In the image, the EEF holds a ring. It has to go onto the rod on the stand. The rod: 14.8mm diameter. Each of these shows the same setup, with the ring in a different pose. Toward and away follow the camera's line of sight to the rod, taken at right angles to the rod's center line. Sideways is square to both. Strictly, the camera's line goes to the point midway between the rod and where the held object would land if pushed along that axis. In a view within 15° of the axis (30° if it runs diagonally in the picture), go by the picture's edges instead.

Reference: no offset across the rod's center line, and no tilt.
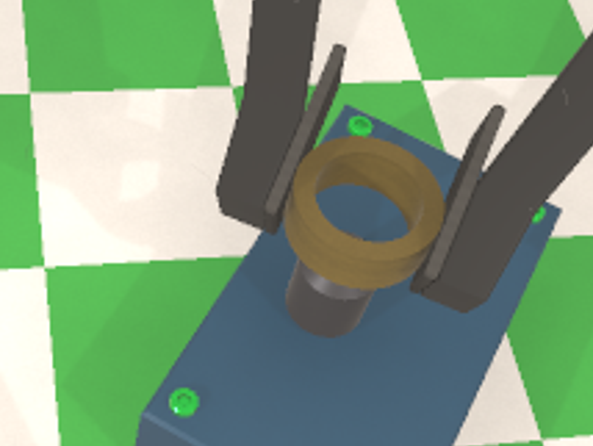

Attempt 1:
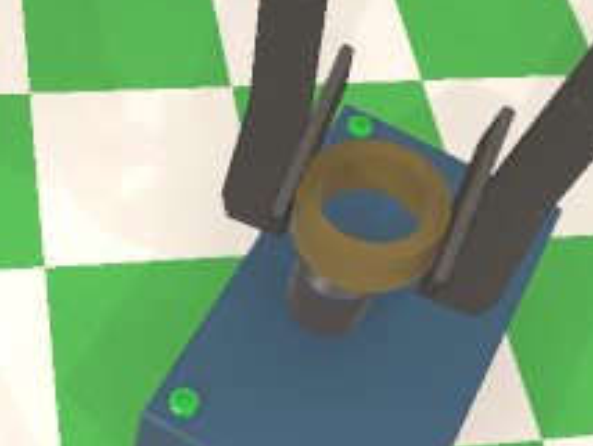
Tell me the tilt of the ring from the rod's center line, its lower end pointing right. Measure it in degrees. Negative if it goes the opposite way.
6
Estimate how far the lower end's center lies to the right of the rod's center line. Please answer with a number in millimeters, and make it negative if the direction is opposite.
1.8
